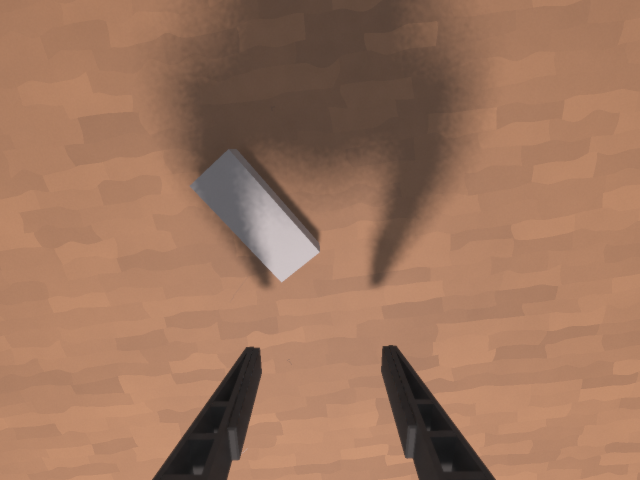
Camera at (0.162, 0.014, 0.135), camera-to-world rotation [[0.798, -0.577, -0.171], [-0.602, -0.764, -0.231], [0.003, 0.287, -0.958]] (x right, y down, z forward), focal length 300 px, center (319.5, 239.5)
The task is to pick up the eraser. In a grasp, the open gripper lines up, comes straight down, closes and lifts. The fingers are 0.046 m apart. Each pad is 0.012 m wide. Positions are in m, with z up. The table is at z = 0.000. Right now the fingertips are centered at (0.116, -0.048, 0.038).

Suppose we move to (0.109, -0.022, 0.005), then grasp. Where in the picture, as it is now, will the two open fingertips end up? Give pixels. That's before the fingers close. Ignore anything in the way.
(227, 282) and (324, 281)

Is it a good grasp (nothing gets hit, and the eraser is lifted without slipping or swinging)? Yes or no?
No
